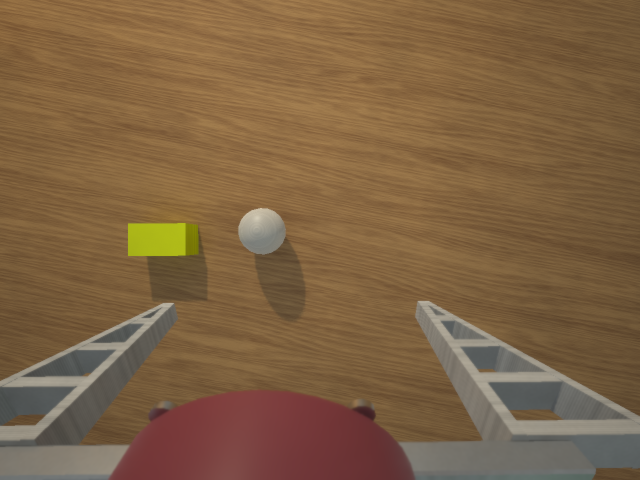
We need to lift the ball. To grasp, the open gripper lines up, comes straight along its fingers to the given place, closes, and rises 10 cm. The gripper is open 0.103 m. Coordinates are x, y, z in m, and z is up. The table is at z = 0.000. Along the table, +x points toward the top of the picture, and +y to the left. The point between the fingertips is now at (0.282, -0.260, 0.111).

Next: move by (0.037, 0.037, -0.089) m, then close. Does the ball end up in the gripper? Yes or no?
Yes

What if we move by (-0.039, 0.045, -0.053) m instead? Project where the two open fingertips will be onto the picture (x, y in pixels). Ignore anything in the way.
(153, 348) and (313, 346)

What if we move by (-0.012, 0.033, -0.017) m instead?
(129, 326) and (337, 324)

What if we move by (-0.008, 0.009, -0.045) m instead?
(203, 302) and (371, 301)

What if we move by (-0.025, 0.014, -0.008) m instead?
(156, 360) and (379, 358)

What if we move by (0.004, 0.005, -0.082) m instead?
(232, 274) and (367, 273)

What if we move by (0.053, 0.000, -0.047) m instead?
(220, 204) and (385, 202)

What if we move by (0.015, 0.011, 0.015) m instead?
(122, 280) and (402, 278)
